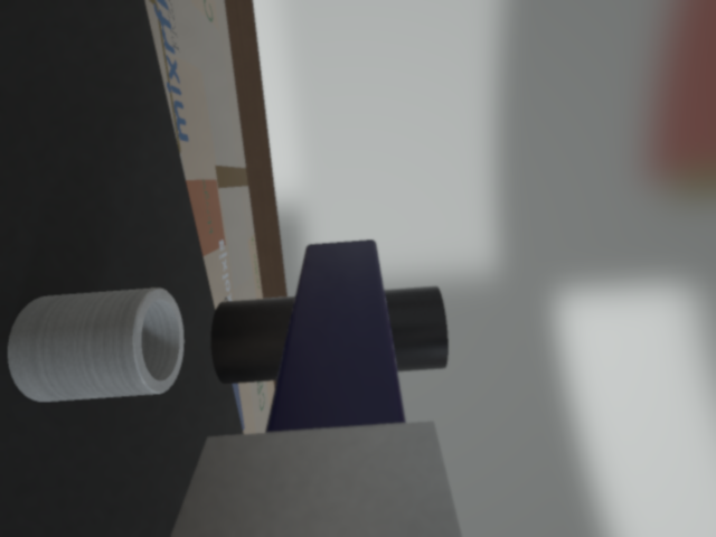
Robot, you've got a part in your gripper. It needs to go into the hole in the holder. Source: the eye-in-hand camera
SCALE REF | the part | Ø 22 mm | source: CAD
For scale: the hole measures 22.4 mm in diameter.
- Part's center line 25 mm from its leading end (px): [318, 335]
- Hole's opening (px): [162, 339]
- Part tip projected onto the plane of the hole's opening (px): [156, 347]

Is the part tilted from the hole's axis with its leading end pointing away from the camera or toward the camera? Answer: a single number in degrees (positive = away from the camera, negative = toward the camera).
0
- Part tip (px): [225, 342]
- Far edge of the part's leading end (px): [237, 341]
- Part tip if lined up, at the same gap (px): [229, 334]
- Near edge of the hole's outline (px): [141, 340]
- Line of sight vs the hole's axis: 64 deg
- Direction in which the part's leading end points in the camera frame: [-1.00, 0.08, 0.02]

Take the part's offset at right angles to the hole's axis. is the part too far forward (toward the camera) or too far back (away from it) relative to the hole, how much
too far forward, 3.6 mm

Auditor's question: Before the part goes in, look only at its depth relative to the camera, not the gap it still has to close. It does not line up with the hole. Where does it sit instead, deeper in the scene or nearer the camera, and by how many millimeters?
Nearer the camera, 3.6 mm
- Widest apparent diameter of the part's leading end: 82 px
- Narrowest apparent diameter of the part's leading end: 27 px

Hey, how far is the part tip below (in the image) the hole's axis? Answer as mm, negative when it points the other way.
+2.0

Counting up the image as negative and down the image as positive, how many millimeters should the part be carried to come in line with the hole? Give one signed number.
-2.0 mm
